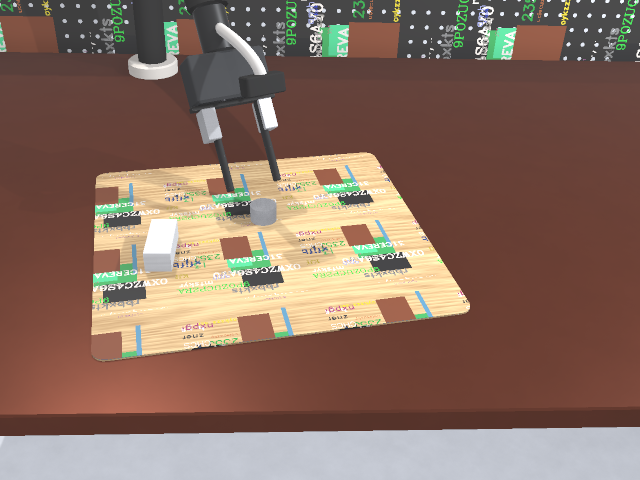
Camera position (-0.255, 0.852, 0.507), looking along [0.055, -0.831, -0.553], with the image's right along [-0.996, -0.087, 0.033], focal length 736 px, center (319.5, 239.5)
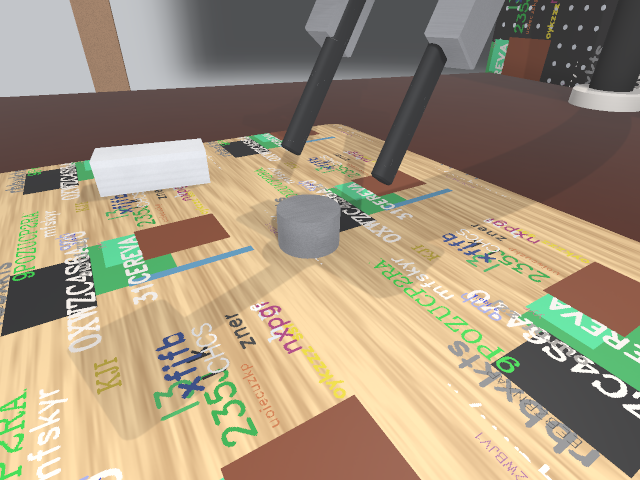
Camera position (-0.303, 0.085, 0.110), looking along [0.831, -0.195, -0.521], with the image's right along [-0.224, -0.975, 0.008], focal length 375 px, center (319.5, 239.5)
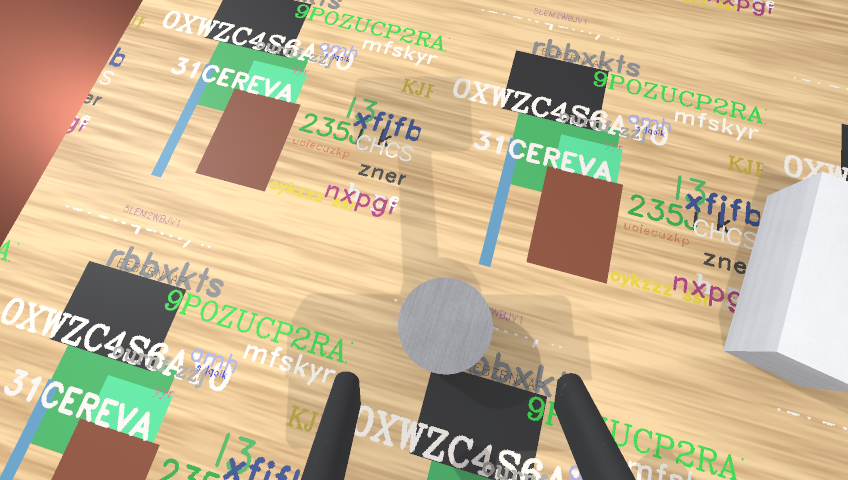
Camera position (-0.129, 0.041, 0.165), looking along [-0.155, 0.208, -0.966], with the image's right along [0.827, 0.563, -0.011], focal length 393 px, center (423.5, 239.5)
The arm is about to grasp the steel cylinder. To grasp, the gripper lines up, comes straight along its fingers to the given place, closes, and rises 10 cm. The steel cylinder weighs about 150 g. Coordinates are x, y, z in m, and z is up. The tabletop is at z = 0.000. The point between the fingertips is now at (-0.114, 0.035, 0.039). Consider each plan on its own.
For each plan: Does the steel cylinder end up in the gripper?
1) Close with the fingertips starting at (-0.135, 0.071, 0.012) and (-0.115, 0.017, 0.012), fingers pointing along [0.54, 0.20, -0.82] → Yes
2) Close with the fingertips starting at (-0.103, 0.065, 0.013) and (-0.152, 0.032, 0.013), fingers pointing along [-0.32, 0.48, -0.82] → Yes
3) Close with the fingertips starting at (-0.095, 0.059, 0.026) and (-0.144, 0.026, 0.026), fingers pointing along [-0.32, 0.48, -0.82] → No
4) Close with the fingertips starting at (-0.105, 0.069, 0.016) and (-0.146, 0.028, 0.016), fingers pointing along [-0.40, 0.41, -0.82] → Yes
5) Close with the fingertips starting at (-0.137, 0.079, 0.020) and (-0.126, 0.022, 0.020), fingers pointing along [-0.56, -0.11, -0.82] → Yes
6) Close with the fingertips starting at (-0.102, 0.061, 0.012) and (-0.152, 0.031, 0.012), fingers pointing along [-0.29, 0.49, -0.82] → Yes
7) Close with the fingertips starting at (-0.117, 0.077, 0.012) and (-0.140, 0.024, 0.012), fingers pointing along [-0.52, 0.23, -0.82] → Yes
